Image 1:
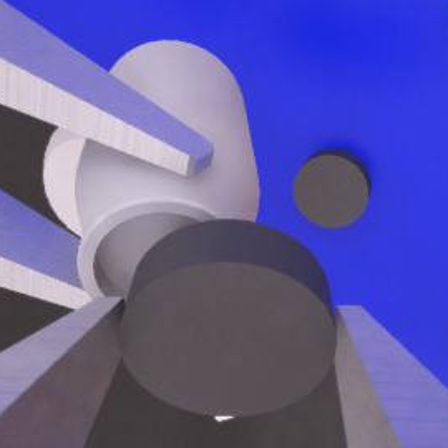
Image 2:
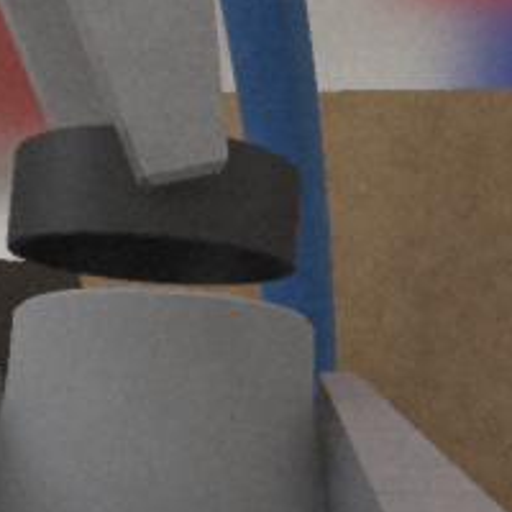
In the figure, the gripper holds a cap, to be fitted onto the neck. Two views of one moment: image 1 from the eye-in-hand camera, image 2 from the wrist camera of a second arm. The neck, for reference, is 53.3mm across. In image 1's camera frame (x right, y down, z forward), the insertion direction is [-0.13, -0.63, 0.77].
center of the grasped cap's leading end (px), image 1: (231, 302)
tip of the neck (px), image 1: (165, 271)
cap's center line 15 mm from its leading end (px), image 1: (229, 337)
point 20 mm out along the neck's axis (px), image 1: (163, 314)
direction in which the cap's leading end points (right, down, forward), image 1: [-0.03, -0.63, 0.78]
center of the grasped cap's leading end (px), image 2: (152, 263)
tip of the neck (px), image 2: (165, 320)
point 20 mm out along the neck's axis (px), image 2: (172, 214)
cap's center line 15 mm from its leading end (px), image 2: (158, 192)
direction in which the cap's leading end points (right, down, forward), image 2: [-0.07, 0.99, -0.12]
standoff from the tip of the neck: 16 mm
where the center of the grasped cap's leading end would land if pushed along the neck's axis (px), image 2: (148, 338)
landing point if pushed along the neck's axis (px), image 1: (228, 270)
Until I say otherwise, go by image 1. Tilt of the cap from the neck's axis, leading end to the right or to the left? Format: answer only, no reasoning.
right
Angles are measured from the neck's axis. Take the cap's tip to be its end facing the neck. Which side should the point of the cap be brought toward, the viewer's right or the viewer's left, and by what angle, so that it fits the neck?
The viewer's left, 5°
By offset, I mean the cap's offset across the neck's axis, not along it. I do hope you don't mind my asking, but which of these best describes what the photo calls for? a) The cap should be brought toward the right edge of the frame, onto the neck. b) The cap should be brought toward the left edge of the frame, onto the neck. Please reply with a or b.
b
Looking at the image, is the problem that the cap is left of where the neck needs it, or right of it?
It's right of it.
